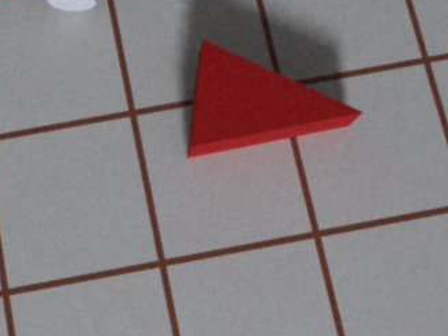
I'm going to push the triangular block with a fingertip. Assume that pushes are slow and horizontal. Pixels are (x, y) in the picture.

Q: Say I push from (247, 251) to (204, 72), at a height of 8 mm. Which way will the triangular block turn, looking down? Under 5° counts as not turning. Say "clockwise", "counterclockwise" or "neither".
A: clockwise
